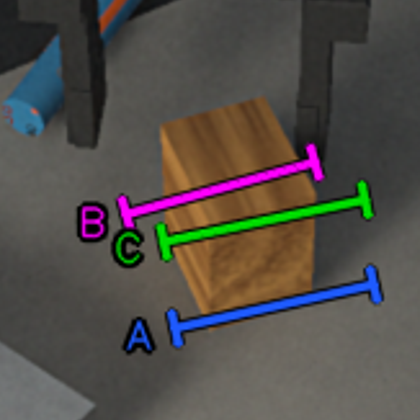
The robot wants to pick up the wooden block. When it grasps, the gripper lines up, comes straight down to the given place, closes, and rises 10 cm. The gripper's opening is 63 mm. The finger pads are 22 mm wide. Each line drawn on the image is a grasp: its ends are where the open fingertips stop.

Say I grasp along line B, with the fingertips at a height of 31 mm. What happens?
It's held firmly, and lifts cleanly.
